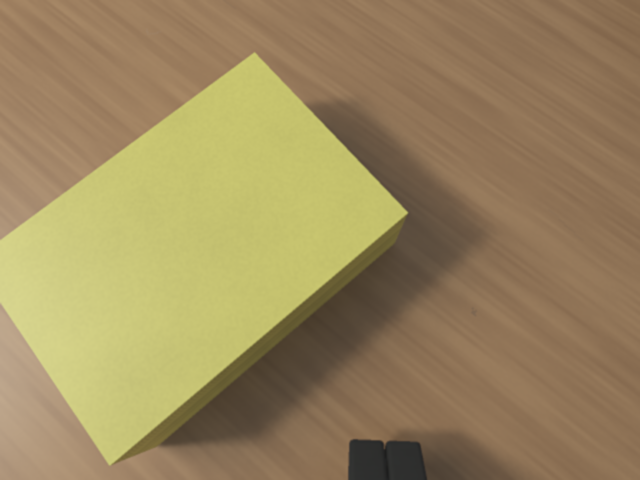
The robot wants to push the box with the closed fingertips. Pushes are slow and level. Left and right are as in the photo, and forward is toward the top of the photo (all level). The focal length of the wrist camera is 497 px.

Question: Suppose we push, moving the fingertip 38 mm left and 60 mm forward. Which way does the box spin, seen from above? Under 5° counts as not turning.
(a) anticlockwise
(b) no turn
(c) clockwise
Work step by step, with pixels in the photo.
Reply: The push goes from (382, 470) to (214, 201).
In the photo, it goes mostly up.
The center of mass is at (205, 251). Projected to the push's height, it's at (211, 257).
The push's line passes right of the center of mass.
Pushing up, right of the center of mass, turns it counterclockwise.
Answer: a
